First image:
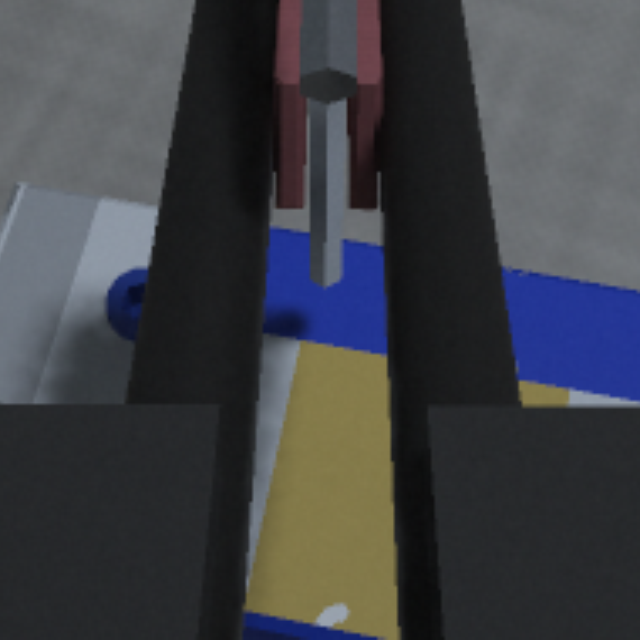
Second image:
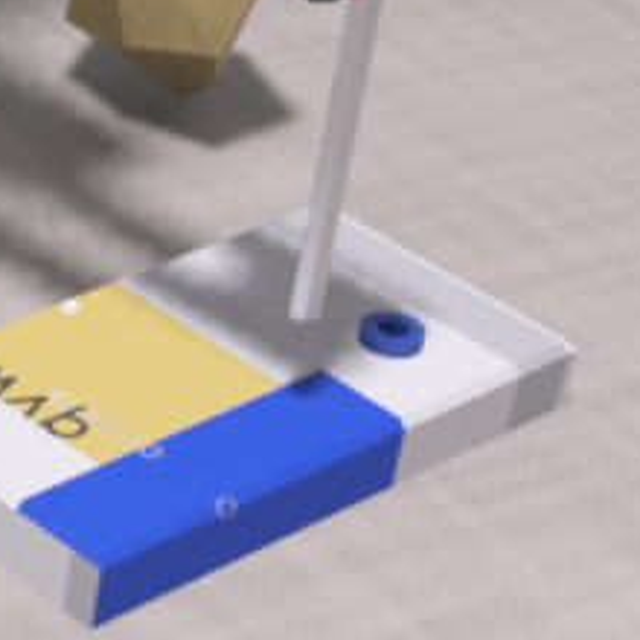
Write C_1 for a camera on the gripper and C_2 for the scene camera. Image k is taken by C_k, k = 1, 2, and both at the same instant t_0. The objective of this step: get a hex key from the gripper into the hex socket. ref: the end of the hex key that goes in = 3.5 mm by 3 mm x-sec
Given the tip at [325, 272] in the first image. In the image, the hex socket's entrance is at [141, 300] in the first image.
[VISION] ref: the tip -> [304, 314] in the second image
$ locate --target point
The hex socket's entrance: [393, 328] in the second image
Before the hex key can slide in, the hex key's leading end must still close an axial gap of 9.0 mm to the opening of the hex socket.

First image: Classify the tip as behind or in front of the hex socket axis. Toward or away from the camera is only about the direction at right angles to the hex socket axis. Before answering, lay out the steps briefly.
The first image: tip at [325, 272], hex socket at [141, 300]
The second image: tip at [304, 314], hex socket at [393, 328]
Let g be the gap along the axis, d the offset away from the first image's camera, and s the offset to the right in the first image
s ≈ 18.4 mm
In the first image it looks -1.5 mm out along the axis: 0.44 g + 0.89 d - 0.11 s = -1.5
In the second image it looks -0.3 mm out along the axis: 0.87 g - 0.15 d - 0.47 s = -0.3
Solving: g = 8.9 mm, d = -3.8 mm
=> In front

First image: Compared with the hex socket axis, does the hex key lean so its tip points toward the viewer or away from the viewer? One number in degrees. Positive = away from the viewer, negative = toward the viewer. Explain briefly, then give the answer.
If it were straight, the hex key would be seen about 27° from end-on
It's seen about 27° from end-on
Its back end leans 27 - 27 = 0°
=> 0

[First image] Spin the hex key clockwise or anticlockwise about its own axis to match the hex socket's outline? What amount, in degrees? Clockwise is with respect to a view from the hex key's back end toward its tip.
10° clockwise
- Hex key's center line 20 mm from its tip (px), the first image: [326, 165]
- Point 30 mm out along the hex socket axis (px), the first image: [112, 144]
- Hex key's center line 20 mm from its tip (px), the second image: [338, 141]
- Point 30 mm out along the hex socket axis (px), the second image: [448, 78]
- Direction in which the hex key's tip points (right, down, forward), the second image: [-0.07, 0.79, 0.61]
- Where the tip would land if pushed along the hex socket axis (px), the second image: [289, 387]
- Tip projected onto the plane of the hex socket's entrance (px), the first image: [324, 313]
